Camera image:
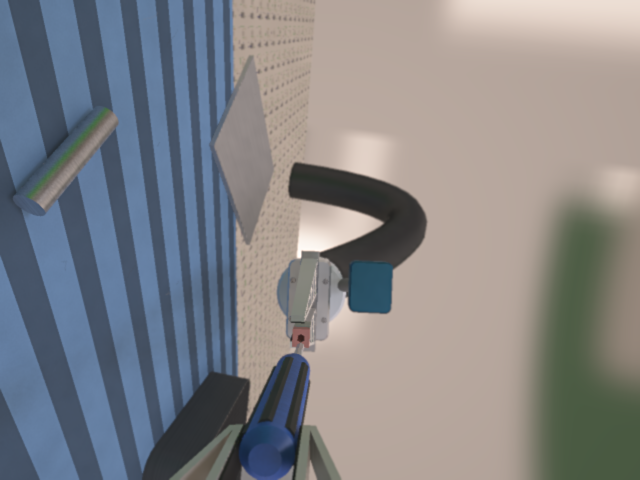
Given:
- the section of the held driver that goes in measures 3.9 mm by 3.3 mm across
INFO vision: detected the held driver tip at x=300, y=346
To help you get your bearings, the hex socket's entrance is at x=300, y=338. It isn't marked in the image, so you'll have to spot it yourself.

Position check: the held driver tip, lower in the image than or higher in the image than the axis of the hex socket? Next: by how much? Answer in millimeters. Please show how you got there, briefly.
Leading end at x=300, y=346, hex socket at x=300, y=338
Gap along the axis ≈ 10.2 mm
Pushed straight in, it lands at x=301, y=341
Its miss has a component of 2.9 px down in the image
Scale that way ≈ 1.91 px/mm
Offset = 2.9 / 1.91 = 1.5 mm
Final answer: 1.5 mm lower
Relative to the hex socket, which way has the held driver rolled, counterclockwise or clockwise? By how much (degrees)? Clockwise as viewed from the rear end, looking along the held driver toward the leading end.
Unclear from this view: somewhere between 21 degrees clockwise and 11 degrees counterclockwise. A closer look or another angle would help.
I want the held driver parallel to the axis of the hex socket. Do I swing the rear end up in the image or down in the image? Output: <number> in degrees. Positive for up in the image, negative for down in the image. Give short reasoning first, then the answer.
Leading end at x=300, y=346
50 mm back along its center line: x=289, y=382
If it were straight, that would be at x=291, y=380
The difference has a component of 2.2 px down in the image
At about 2.69 px/mm, that's 2.2 / 2.69 = 0.8 mm
Its rear end leans asin(0.8 / 50) = 1° that way, so its leading end points up in the image
Final answer: 1
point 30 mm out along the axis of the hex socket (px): x=296, y=354
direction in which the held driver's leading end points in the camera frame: [0.04, -0.01, 1.00]
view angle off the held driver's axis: 16 degrees
